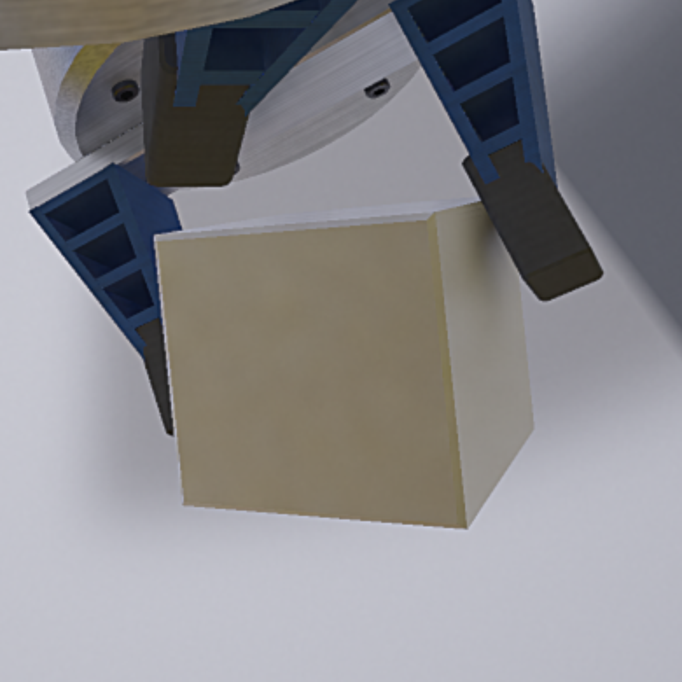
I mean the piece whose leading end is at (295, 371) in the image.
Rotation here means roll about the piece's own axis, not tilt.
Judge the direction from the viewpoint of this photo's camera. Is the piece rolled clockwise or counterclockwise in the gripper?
Clockwise
